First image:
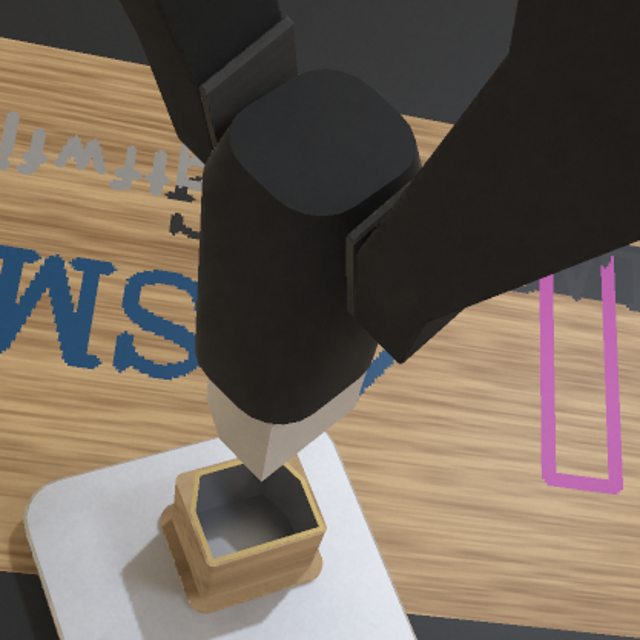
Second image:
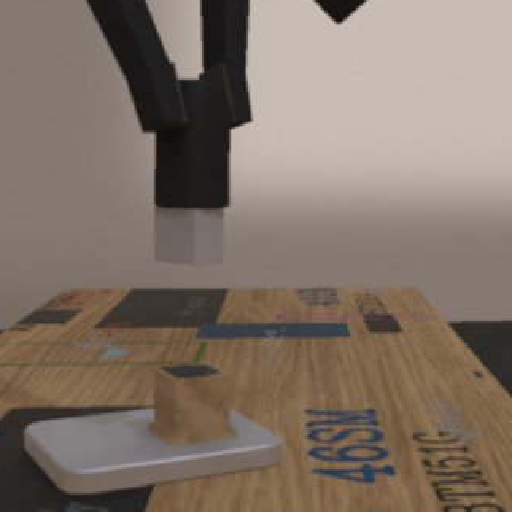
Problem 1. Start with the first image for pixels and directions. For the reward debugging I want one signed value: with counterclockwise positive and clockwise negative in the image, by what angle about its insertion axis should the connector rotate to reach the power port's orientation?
-22°
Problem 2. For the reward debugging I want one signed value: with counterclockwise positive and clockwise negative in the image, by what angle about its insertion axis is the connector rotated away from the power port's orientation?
22°
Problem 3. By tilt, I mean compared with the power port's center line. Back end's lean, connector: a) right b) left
b
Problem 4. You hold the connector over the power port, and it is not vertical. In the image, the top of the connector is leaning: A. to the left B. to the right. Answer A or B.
A
